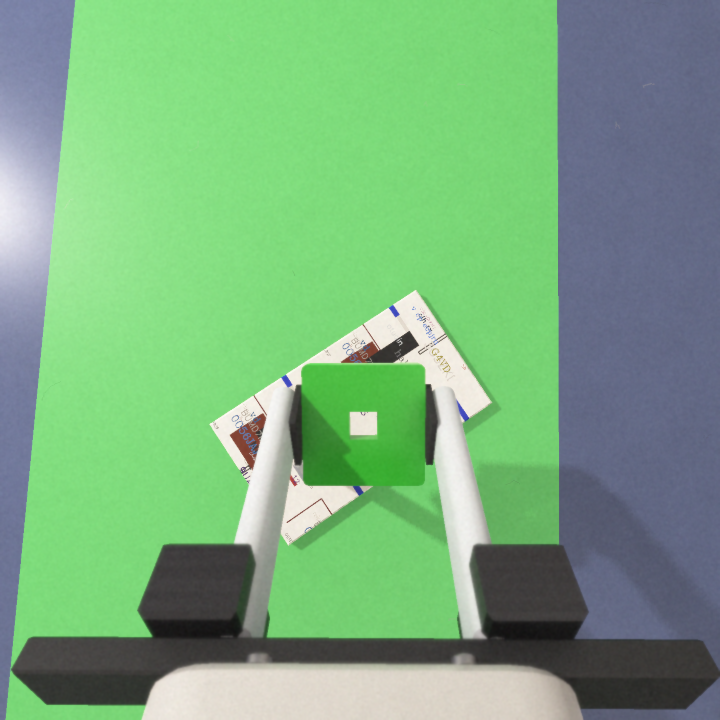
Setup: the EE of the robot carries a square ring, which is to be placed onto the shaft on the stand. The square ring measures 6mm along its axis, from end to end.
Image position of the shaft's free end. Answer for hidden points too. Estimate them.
[305, 468]

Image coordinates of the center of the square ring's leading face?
[363, 421]

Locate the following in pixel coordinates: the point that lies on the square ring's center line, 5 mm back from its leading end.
[363, 425]

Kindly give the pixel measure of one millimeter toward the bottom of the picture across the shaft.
3.2

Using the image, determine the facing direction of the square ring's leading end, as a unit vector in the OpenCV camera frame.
[0.02, -0.08, 1.00]

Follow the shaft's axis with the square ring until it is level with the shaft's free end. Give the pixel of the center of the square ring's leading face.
[361, 420]

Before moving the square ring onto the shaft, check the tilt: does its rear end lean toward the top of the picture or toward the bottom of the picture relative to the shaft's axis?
down

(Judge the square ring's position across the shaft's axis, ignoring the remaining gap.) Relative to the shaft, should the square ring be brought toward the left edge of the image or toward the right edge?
It should be brought toward the left edge.

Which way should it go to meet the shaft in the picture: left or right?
Left

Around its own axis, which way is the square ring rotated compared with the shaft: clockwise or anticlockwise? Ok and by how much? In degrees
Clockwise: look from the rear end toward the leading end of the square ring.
clockwise, 33°

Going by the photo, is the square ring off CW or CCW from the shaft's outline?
It's off 33° CW.

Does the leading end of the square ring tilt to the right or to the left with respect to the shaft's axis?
right

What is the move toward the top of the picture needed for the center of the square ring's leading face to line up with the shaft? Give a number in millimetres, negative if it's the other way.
-15

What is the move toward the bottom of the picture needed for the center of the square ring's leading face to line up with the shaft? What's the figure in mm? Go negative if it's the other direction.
15
